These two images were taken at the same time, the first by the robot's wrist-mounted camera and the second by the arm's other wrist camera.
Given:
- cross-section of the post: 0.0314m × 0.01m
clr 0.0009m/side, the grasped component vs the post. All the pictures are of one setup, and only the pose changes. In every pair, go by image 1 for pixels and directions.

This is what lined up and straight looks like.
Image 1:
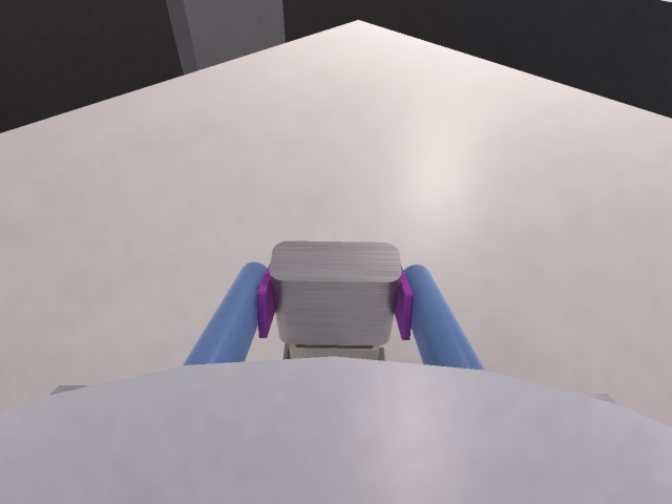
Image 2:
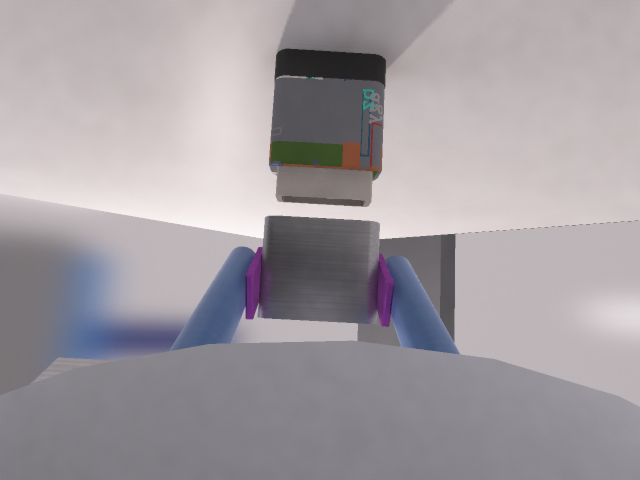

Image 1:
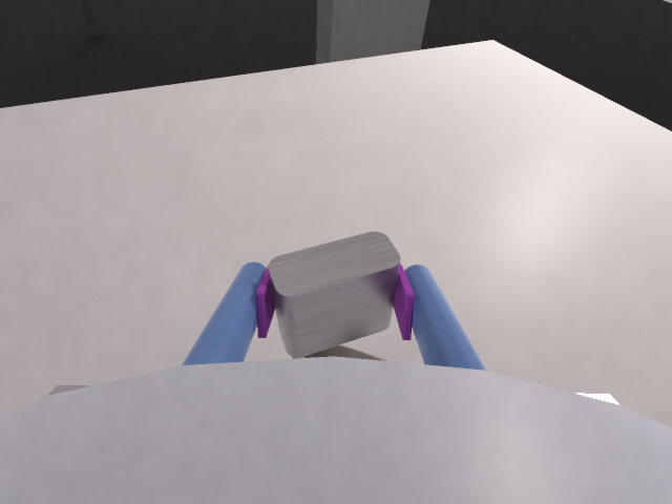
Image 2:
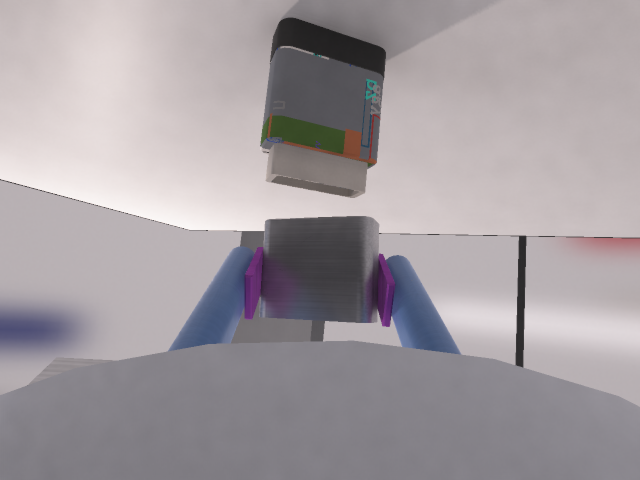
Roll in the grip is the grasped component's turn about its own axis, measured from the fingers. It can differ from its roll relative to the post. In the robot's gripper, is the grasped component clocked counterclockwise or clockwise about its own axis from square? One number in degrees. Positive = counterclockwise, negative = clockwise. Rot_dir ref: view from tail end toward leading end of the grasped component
+21
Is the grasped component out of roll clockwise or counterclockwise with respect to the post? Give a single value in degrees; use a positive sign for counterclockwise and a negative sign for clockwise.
+40
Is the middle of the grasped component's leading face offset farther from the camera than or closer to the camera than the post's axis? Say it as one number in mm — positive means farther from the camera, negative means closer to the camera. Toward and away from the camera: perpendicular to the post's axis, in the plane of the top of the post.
+6.4

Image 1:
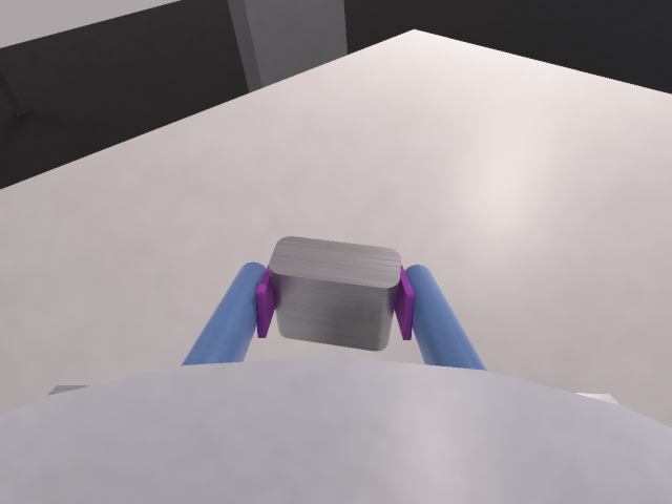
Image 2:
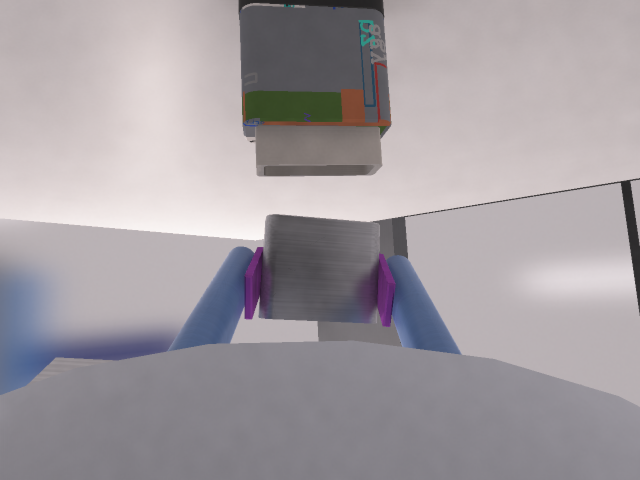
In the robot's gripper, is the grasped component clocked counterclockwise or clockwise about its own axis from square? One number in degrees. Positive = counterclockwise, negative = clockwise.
-9
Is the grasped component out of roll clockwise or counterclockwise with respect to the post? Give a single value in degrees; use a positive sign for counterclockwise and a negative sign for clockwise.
-2
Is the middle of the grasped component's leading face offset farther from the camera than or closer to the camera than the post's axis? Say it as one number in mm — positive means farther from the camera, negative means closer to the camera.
+32.1

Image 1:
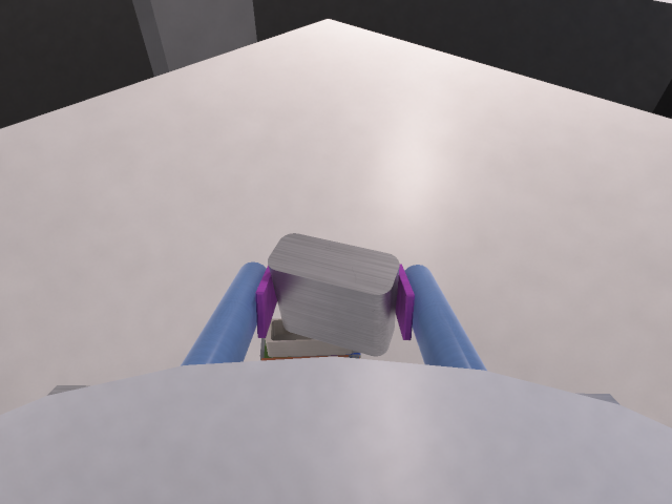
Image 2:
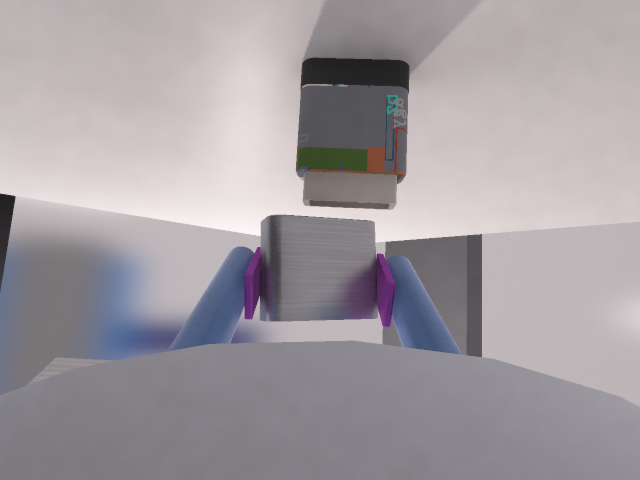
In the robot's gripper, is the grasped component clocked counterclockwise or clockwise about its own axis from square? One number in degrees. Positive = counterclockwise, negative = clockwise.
-20
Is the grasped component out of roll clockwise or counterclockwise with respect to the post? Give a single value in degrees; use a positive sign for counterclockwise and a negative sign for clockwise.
-23
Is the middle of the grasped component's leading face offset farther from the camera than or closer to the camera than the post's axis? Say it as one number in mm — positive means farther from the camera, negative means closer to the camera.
-3.6

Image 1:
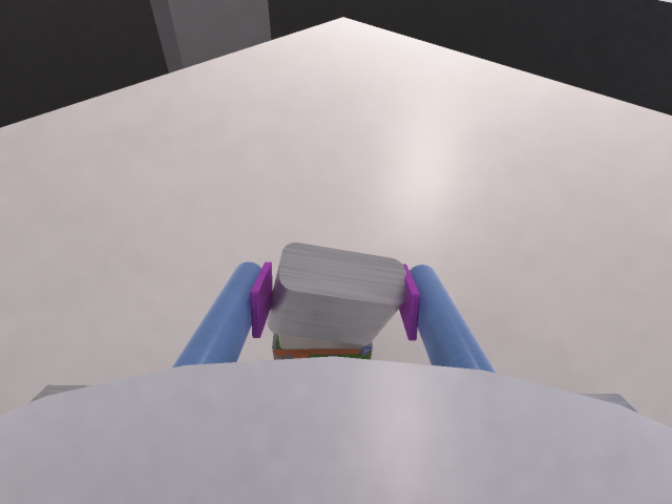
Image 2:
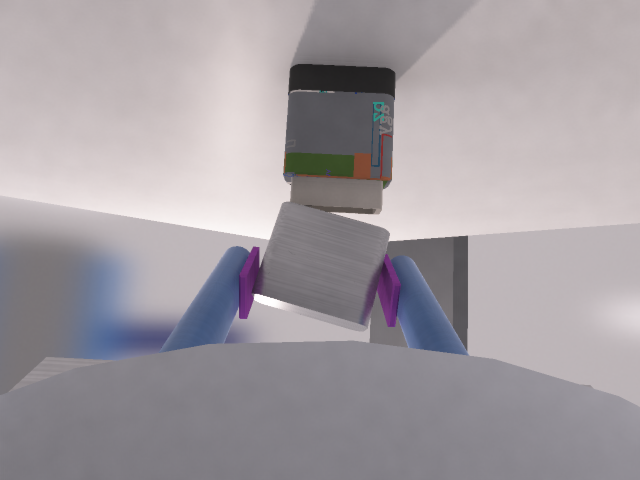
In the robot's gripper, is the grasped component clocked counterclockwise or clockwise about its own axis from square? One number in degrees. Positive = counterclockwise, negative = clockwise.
-1
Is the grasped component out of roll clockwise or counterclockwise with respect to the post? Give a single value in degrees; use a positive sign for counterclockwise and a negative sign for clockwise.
-2
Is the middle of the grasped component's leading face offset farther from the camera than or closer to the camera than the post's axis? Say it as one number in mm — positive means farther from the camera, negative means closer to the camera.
-2.6
